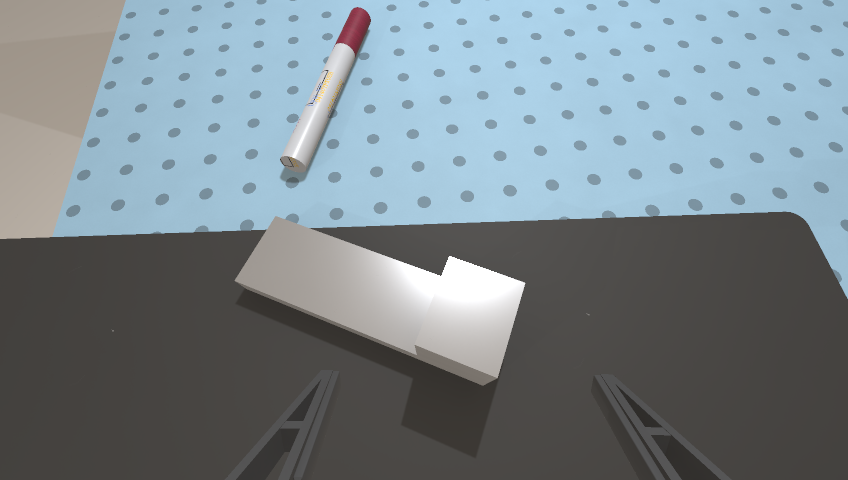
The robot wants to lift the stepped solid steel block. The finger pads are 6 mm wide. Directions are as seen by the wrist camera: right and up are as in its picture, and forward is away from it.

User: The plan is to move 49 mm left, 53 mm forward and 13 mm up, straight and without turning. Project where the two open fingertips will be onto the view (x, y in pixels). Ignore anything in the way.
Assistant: (254, 302) and (422, 304)

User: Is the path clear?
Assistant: No.

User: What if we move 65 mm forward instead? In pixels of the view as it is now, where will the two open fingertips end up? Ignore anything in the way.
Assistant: (372, 326) and (528, 328)

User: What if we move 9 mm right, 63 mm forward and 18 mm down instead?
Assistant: (390, 366) and (549, 368)

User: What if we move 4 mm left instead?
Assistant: (326, 378) and (577, 382)

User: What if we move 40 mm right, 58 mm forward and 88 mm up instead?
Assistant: (457, 134) and (621, 134)
